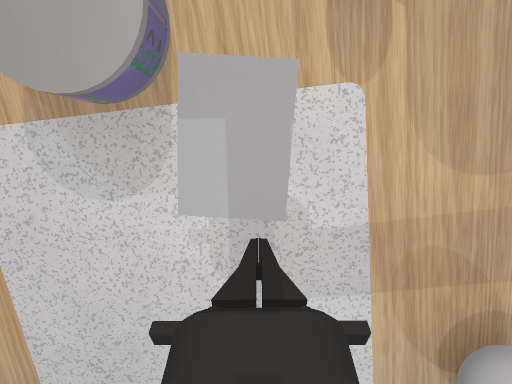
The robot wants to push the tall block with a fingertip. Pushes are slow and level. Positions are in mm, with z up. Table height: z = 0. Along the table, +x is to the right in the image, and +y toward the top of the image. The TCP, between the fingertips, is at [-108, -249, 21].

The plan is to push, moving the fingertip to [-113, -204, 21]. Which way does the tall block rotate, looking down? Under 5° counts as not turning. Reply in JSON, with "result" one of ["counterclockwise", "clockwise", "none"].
{"result": "none"}

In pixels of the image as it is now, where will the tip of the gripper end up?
[251, 169]

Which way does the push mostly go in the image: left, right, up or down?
up

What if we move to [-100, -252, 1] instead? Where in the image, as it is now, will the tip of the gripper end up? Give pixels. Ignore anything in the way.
[270, 237]

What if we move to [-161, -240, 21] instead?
[168, 231]
